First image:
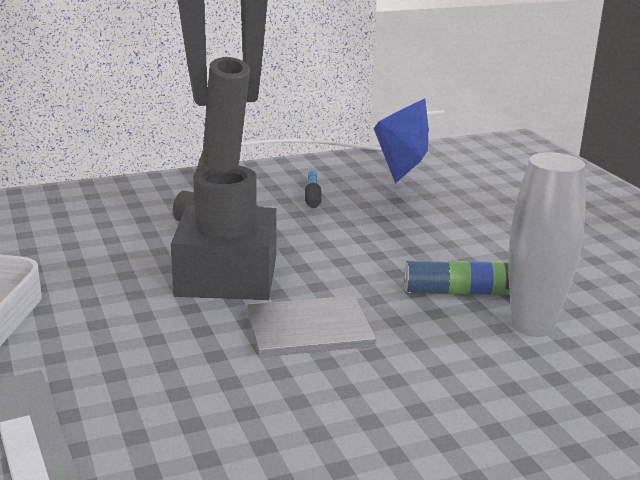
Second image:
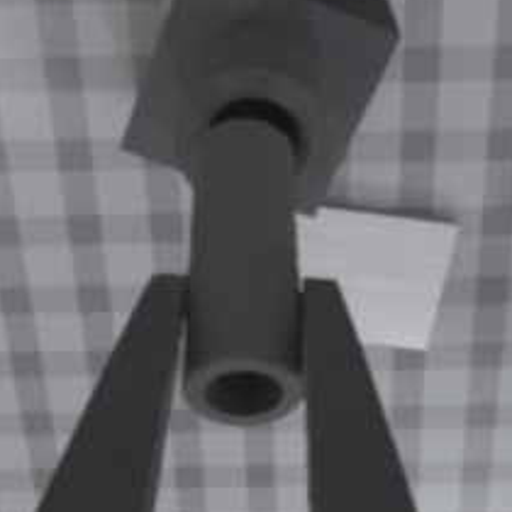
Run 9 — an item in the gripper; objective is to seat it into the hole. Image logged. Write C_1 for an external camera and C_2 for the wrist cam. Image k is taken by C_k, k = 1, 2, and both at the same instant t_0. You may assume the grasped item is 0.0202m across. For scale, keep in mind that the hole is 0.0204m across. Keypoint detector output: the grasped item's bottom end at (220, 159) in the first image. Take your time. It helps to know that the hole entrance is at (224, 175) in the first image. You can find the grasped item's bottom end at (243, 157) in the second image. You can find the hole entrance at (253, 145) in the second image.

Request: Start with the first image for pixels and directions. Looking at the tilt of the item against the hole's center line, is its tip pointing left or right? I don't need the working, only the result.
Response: Left

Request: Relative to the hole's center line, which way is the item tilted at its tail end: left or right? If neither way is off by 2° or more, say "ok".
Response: Right

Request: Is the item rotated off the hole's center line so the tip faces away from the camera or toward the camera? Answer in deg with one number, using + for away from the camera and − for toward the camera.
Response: +16

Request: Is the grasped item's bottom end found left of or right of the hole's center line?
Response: Left

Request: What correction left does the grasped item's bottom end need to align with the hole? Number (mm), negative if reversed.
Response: -2
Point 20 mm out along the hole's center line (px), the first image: (224, 140)
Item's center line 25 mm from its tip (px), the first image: (224, 120)
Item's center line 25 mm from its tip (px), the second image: (243, 247)
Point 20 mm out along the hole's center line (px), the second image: (250, 187)
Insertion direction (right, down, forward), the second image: [0.01, -0.46, 0.89]
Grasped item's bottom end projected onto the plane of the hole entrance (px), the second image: (245, 139)
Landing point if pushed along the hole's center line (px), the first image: (221, 175)

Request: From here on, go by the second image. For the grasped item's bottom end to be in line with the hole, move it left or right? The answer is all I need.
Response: Right

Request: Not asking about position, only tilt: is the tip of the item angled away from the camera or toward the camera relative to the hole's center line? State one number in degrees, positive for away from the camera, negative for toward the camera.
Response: -17

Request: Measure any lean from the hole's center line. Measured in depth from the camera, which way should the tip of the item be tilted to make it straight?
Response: Away from the camera
